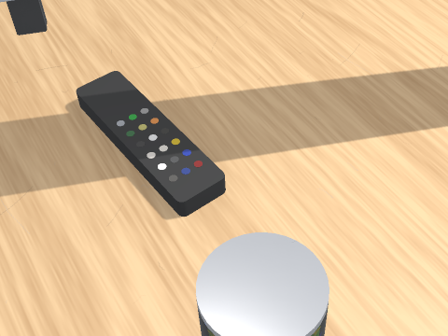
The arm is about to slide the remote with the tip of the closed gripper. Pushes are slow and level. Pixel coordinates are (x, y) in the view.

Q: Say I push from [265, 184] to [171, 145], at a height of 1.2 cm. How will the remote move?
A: It slides, and turns clockwise by about 15° (seen from above).
